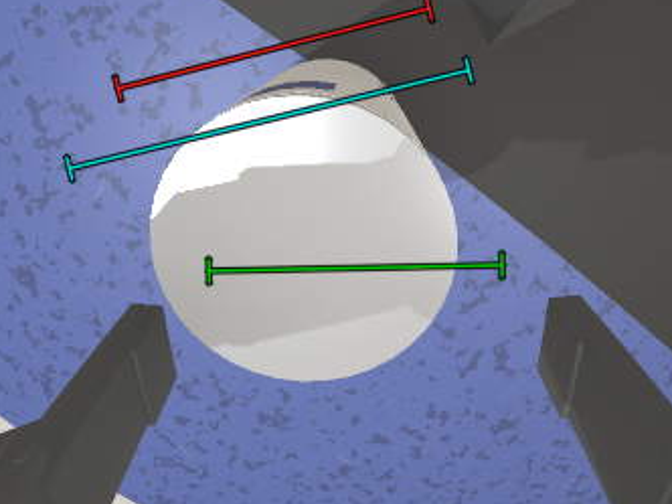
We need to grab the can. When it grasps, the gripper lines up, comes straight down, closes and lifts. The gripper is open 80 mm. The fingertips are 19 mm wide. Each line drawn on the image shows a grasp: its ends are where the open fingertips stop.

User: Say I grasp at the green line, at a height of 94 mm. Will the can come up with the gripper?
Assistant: No.
